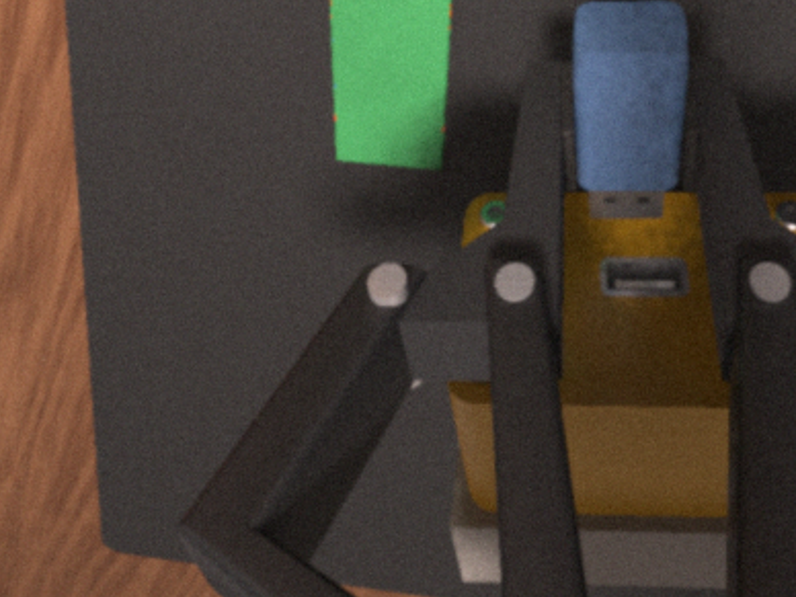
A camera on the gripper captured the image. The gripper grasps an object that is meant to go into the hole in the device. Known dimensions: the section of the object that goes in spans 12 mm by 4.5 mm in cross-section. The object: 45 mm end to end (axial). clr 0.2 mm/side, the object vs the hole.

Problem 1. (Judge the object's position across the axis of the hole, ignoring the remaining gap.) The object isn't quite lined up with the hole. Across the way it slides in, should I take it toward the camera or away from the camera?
toward

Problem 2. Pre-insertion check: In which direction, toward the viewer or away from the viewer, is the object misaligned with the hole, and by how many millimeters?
Away from the viewer, 6.8 mm

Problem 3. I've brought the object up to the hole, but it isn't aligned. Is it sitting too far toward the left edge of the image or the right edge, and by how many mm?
The left edge, 3.2 mm

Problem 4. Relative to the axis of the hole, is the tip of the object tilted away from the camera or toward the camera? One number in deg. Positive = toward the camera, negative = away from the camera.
-6

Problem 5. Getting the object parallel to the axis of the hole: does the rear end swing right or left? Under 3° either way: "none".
none

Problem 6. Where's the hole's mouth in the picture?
[644, 276]

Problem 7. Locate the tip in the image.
[625, 206]

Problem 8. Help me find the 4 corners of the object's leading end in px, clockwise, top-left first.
[589, 194], [660, 194], [662, 219], [589, 218]

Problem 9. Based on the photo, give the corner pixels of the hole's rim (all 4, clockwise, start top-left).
[606, 262], [681, 263], [683, 290], [606, 290]

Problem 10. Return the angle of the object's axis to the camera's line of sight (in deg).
30°

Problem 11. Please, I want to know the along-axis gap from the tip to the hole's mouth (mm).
9.0 mm

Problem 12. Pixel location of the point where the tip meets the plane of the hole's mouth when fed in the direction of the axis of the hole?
[625, 239]

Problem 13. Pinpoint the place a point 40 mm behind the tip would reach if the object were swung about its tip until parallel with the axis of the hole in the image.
[625, 28]
